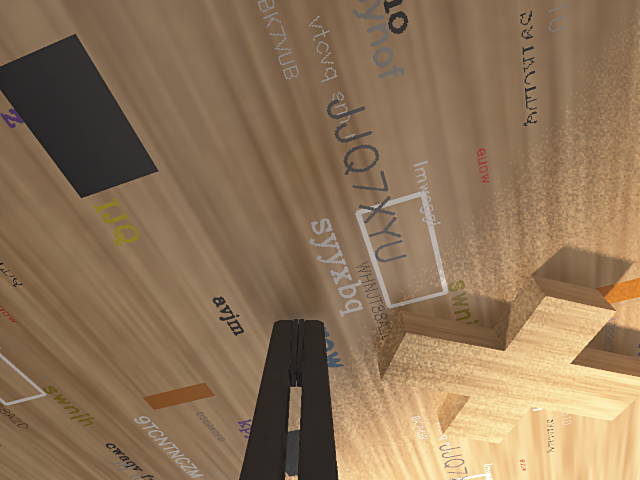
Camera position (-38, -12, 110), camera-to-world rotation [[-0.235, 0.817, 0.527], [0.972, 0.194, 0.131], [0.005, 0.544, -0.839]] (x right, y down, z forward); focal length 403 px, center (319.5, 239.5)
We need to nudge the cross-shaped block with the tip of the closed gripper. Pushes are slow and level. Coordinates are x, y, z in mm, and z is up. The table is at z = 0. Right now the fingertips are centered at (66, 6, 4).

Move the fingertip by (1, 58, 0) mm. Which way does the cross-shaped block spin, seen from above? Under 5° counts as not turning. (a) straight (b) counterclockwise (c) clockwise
a

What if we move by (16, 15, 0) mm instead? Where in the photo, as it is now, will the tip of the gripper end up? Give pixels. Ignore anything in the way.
(327, 362)
